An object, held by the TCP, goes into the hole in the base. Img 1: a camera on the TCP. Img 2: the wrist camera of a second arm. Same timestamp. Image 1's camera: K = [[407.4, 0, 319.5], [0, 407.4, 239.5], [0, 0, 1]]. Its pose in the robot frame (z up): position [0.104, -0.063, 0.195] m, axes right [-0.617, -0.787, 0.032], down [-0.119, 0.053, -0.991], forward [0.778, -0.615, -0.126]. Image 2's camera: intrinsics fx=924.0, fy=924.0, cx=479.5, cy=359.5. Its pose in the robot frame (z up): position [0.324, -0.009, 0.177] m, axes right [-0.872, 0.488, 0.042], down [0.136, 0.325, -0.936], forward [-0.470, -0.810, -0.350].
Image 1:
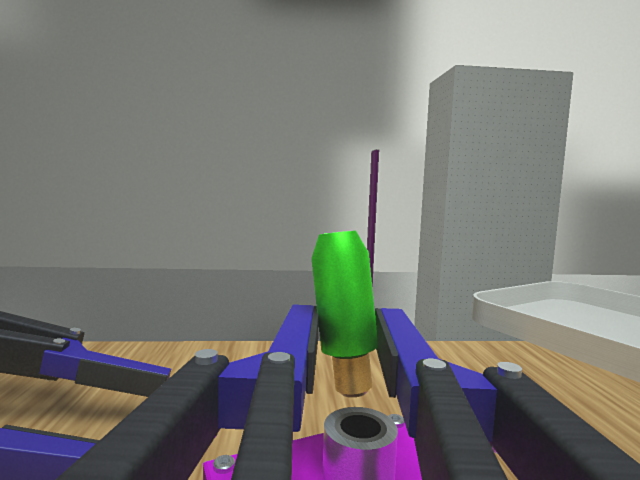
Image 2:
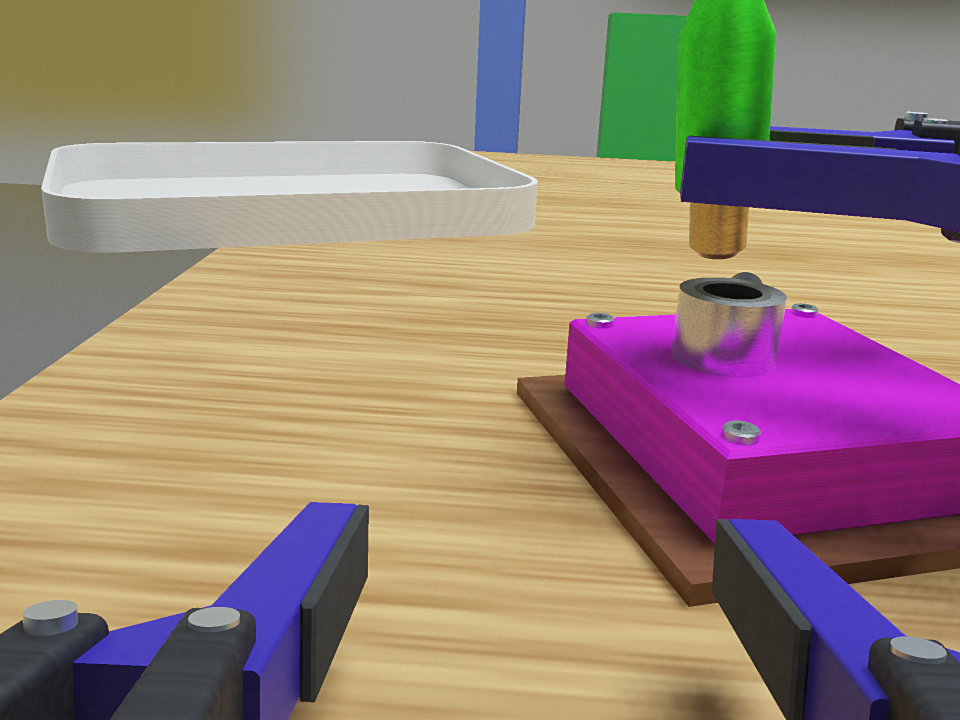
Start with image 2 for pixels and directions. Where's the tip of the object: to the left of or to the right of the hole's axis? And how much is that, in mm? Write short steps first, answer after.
Leading end at (717,252), hole at (732,291)
Gap along the axis ≈ 8.5 mm
Pushed straight in, it lands at (711,292)
Its miss has a component of 20.4 px to the left
Scale that way ≈ 4.92 px/mm
Offset = 20.4 / 4.92 = 4.1 mm
So: 4.1 mm left
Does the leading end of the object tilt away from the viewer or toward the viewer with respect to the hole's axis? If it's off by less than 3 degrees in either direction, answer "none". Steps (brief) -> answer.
If it were straight, the object would be seen about 77° from end-on
It's seen about 69° from end-on
Its top leans 77 - 69 = 8° toward the viewer, so its leading end points away from the viewer
So: away
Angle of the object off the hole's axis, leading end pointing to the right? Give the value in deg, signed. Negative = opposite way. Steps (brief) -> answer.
Leading end at (717,252)
30 mm back along its center line: (723,104)
If it were straight, that would be at (737,101)
The difference has a component of 13.1 px to the left
At about 5.35 px/mm, that's 13.1 / 5.35 = 2.4 mm
Its top leans asin(2.4 / 30) = 5° that way, so its leading end points to the right
So: 5
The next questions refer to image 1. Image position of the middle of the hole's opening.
(360,426)
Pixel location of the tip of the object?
(354,392)
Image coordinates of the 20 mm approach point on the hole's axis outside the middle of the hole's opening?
(363,362)
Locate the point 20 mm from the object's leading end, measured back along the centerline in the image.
(347,328)
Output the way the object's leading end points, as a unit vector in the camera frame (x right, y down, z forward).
[0.11, 0.99, 0.03]
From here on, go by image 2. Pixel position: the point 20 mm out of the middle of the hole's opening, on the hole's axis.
(746,196)
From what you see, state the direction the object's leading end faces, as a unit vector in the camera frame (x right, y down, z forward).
[0.08, 0.88, 0.46]
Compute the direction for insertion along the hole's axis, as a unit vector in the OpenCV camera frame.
[-0.04, 0.94, 0.35]
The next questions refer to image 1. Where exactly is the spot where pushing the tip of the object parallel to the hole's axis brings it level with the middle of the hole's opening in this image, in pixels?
(353,417)
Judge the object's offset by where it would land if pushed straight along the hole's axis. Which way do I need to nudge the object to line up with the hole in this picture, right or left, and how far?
Right, 2.4 mm
